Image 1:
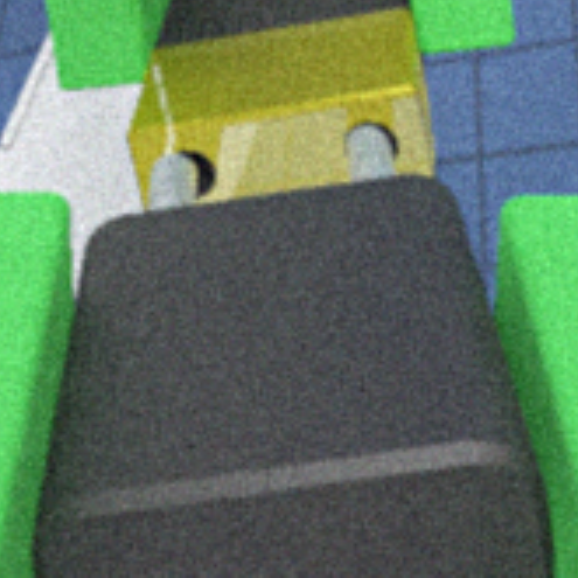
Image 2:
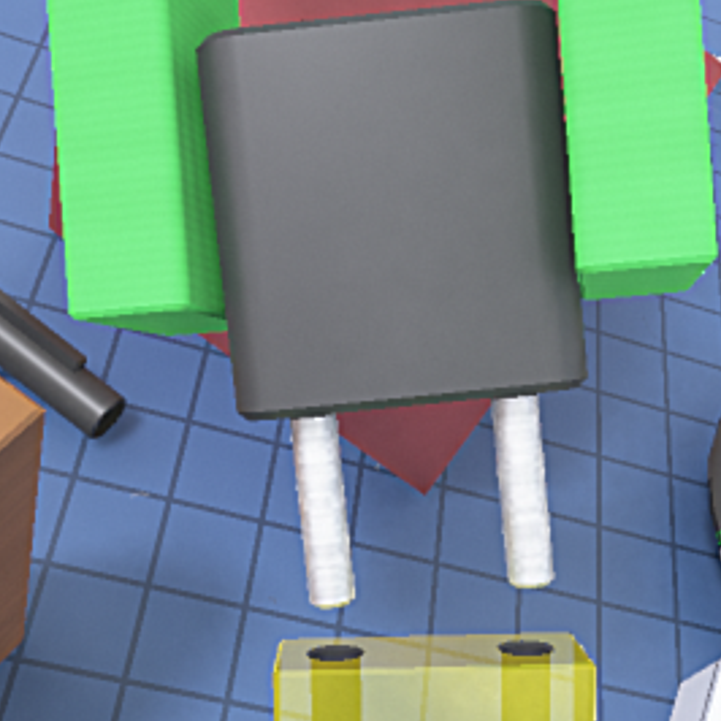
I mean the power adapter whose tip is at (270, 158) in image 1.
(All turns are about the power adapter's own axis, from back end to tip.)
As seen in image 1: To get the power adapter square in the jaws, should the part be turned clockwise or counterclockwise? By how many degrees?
Clockwise, 9°
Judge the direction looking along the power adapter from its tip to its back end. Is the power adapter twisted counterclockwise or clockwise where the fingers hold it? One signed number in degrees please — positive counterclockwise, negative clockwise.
-9
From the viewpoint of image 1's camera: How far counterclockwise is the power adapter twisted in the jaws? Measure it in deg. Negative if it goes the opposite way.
9
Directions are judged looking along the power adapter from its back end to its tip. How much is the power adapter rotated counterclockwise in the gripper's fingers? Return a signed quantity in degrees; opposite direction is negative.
9
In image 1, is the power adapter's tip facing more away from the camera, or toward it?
Away
